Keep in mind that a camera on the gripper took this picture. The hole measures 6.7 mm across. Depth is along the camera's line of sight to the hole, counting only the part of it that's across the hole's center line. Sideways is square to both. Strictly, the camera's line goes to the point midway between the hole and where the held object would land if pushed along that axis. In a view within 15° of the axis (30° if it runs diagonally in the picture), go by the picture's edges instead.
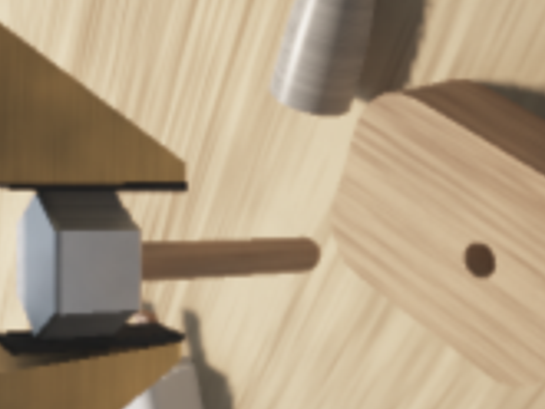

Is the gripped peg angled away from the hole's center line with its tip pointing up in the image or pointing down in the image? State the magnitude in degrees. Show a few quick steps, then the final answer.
Tip at (317, 254)
30 mm back along its center line: (120, 262)
If it were straight, that would be at (143, 321)
The difference has a component of 64.6 px up in the image
At about 8.29 px/mm, that's 64.6 / 8.29 = 7.8 mm
Its tail end leans asin(7.8 / 30) = 15° that way, so its tip points down in the image
Final answer: down, 15 deg
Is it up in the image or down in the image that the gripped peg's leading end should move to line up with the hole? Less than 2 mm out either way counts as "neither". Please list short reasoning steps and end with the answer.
Tip at (317, 254), hole at (479, 260)
Gap along the axis ≈ 36.9 mm
Pushed straight in, it lands at (461, 194)
Its miss has a component of 67.1 px up in the image
Scale that way ≈ 5.81 px/mm
Offset = 67.1 / 5.81 = 11.5 mm
Final answer: down
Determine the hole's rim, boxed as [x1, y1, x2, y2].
[463, 241, 496, 279]
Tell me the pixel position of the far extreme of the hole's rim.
(465, 266)
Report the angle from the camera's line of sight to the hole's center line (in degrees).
37 deg
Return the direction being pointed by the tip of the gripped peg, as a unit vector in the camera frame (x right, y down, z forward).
[0.88, 0.01, 0.47]
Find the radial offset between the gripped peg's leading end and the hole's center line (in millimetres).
11.8 mm
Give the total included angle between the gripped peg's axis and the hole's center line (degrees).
15 deg
